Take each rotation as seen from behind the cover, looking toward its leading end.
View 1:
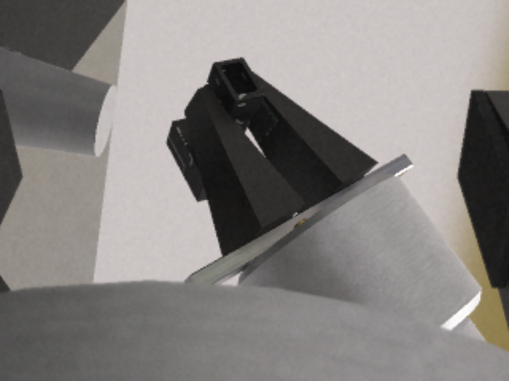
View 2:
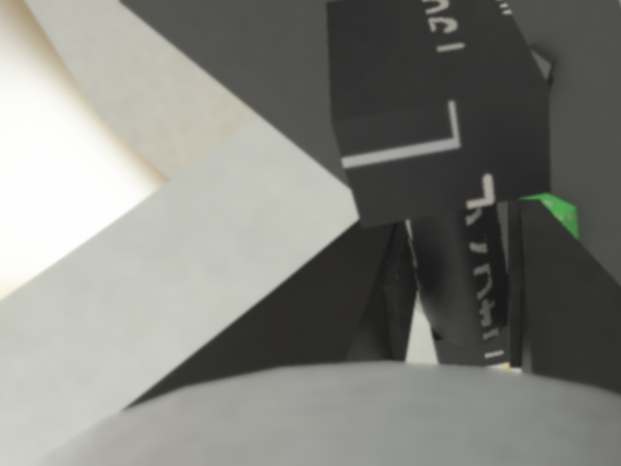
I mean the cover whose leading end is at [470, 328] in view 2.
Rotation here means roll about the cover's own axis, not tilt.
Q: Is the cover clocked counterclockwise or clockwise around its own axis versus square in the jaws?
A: counterclockwise

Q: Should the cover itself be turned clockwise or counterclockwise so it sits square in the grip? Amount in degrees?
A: 12° clockwise
